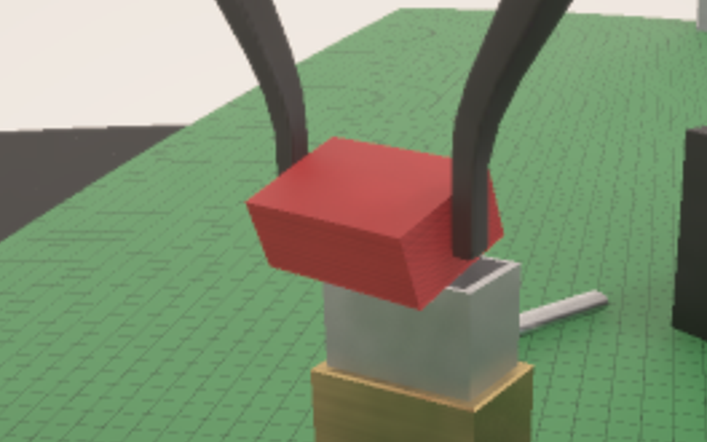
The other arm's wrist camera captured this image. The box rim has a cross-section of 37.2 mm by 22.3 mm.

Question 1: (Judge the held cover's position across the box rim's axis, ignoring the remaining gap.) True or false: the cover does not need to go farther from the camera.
False

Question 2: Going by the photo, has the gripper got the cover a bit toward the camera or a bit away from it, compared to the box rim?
A bit toward the camera, 15.4 mm.

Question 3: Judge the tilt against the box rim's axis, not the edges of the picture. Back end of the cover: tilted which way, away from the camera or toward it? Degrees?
Toward the camera, 14°

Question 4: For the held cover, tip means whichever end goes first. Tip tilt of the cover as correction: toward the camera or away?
As correction, the tip should be tilted 14° toward the camera.

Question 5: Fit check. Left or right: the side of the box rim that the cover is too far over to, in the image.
Left

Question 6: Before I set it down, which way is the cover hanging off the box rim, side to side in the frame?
Left

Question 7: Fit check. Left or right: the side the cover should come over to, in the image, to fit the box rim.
Right

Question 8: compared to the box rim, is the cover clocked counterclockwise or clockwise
clockwise

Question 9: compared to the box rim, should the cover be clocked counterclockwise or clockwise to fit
counterclockwise

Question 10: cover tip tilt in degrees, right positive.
13

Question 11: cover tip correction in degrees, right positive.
-13
